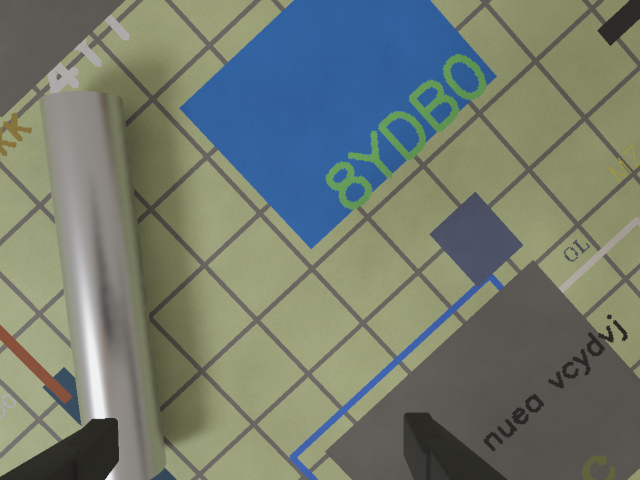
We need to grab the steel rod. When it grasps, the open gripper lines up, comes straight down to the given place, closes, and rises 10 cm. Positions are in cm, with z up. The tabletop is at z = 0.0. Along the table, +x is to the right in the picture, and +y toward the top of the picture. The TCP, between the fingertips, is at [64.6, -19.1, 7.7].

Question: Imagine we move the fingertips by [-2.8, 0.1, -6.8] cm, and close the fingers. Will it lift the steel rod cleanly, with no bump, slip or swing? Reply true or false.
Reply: false
